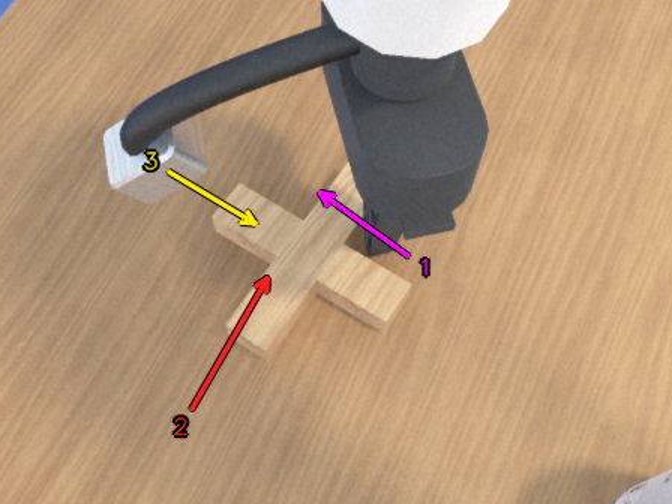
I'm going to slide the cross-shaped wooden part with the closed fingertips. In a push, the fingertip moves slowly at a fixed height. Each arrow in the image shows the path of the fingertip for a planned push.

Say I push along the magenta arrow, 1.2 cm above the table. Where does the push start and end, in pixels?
From [407, 255] to [320, 193]

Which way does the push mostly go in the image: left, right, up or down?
left

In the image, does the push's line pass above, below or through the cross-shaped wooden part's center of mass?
Above it

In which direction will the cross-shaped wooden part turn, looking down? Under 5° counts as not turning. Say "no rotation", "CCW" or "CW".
CCW
